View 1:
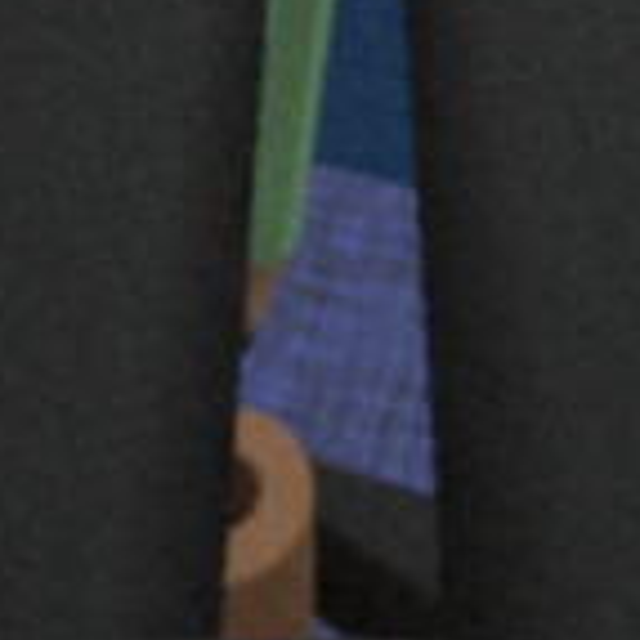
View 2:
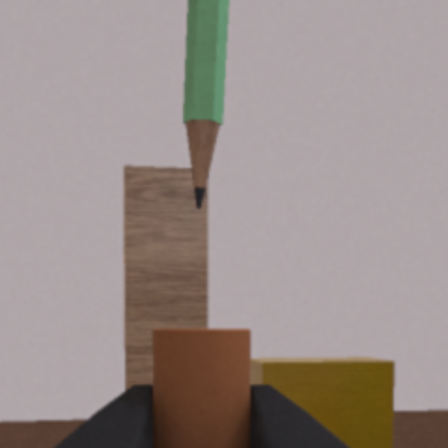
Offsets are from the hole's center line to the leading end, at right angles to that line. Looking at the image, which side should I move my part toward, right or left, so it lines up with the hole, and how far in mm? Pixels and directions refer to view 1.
Left, 2.7 mm
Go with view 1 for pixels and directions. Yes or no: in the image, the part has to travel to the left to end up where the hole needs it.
Yes
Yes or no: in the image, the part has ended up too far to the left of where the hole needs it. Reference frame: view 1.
No
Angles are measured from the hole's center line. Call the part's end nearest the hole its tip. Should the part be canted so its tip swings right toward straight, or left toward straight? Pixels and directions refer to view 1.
Right
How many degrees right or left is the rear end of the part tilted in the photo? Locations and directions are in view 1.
7° right.
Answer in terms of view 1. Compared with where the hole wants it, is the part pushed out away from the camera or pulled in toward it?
Pulled in
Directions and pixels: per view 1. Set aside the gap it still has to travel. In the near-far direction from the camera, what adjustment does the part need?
Move it farther from the camera.
